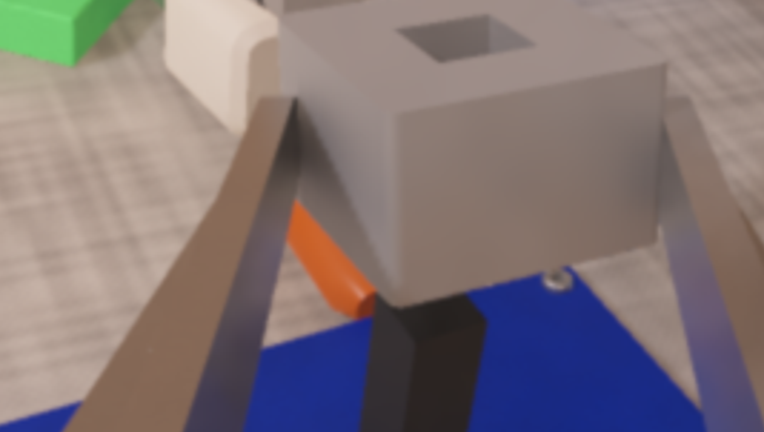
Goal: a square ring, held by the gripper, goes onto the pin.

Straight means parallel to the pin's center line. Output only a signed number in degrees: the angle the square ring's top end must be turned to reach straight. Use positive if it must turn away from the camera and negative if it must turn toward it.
-11
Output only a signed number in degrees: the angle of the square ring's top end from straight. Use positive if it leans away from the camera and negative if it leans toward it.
11
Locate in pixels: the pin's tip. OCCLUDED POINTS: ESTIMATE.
(431, 305)
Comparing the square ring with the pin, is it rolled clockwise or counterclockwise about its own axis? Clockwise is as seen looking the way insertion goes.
Clockwise
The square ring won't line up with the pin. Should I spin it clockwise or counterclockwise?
Spin it 5° counterclockwise.
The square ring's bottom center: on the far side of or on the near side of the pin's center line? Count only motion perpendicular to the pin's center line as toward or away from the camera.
Near side
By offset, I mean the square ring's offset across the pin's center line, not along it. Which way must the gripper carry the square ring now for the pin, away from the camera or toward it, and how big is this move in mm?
Away from the camera, 3.3 mm.
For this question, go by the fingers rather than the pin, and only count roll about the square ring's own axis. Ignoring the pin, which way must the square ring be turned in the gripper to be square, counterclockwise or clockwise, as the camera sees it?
It must be turned clockwise in the gripper.
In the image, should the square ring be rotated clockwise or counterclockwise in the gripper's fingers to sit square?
clockwise
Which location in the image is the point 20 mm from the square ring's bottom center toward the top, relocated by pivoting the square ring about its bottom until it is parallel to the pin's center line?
(491, 58)
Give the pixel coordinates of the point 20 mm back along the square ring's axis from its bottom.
(465, 39)
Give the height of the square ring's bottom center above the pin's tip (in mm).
16.4 mm
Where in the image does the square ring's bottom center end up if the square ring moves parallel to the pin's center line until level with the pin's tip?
(447, 327)
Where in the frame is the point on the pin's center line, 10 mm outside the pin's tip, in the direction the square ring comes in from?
(442, 238)
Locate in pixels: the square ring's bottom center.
(465, 214)
